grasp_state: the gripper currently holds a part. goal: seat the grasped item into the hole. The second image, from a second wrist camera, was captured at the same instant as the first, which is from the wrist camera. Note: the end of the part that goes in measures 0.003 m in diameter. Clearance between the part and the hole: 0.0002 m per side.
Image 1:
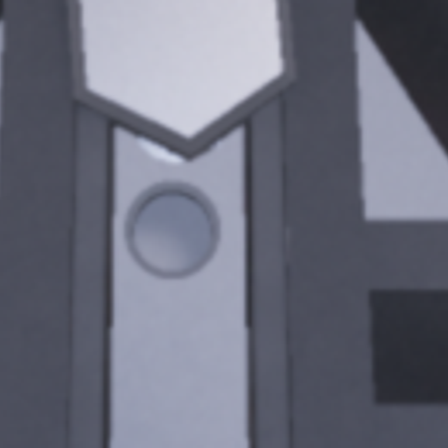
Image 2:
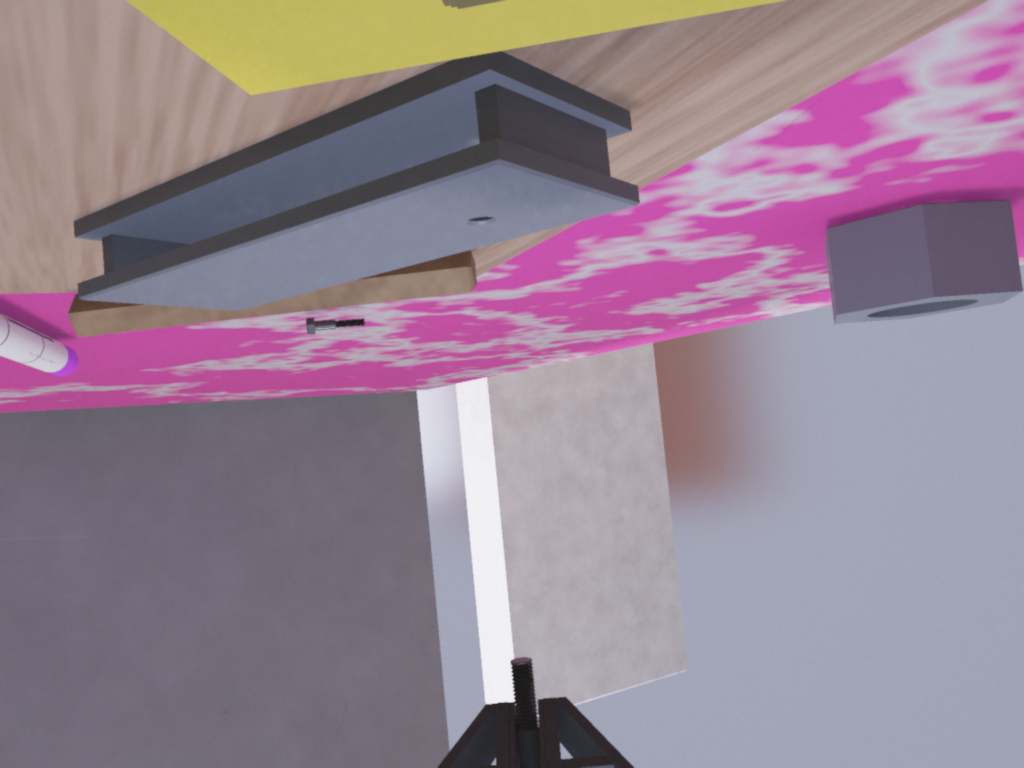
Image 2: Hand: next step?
It's lined up and straight, so push it straight in.
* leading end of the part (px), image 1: (179, 104)
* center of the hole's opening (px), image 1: (172, 229)
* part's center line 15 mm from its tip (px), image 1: (180, 34)
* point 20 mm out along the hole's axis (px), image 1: (171, 195)
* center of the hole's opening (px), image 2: (481, 220)
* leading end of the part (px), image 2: (520, 659)
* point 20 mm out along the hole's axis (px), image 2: (495, 370)
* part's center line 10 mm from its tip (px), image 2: (528, 739)
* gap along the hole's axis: 0.0573 m
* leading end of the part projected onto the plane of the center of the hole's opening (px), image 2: (478, 220)
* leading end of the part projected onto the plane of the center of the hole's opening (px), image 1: (179, 238)
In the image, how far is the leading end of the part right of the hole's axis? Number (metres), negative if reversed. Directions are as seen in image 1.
0.0003
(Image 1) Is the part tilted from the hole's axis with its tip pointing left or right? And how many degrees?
0.0°
